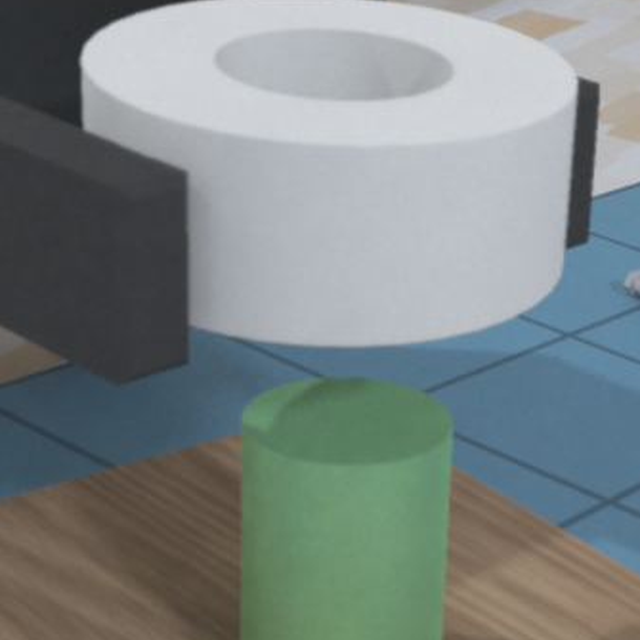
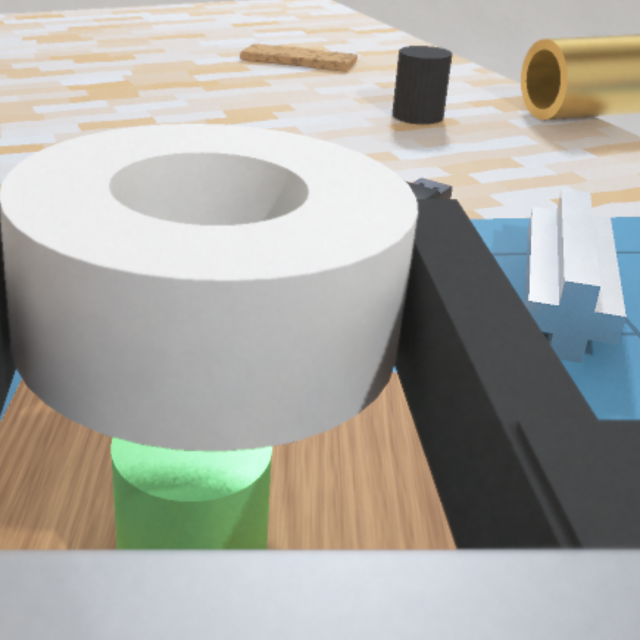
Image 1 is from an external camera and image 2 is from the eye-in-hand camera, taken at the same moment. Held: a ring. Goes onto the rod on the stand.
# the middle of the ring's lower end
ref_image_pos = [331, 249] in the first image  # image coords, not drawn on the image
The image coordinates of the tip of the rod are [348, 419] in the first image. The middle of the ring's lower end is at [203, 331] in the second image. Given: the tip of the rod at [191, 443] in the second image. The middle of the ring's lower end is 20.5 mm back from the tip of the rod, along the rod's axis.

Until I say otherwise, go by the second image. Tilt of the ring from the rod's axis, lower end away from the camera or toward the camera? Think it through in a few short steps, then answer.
If it were straight, the ring would be seen about 57° from end-on
It's seen about 59° from end-on
Its upper end leans 59 - 57 = 2° away from the camera, so its lower end points toward the camera
So: Toward

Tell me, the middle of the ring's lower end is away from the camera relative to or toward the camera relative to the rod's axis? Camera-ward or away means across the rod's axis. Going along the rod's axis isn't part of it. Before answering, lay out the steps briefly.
The second image: lower end at [203, 331], rod at [191, 443]
The first image: lower end at [331, 249], rod at [348, 419]
Let g be the gap along the axis, d the offset away from the second image's camera, and s the offset to the right in the second image
s ≈ 1.7 mm
In the second image it looks 14.7 mm out along the axis: 0.77 g + 0.64 d - 0.01 s = 14.7
In the first image it looks 18.6 mm out along the axis: 0.9 g - 0.31 d - 0.29 s = 18.6
Solving: g = 20.6 mm, d = -1.8 mm
So: Toward

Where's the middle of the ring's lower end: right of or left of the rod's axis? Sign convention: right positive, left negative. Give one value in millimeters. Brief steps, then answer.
Lower end at [203, 331], rod at [191, 443]
Gap along the axis ≈ 20.5 mm
Pushed straight on, it lands at [203, 451]
Its miss has a component of 11.8 px right
Scale that way ≈ 6.83 px/mm
Offset = 11.8 / 6.83 = 1.7 mm
So: 1.7

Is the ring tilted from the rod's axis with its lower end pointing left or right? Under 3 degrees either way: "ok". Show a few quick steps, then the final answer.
Lower end at [203, 331]
20 mm back along its center line: [208, 193]
If it were straight, that would be at [204, 194]
The difference has a component of 4.2 px right
At about 8.03 px/mm, that's 4.2 / 8.03 = 0.5 mm
Its upper end leans asin(0.5 / 20) = 1° that way, so its lower end points left
So: ok
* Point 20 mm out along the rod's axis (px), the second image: [191, 328]
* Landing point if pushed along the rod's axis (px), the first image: [327, 418]
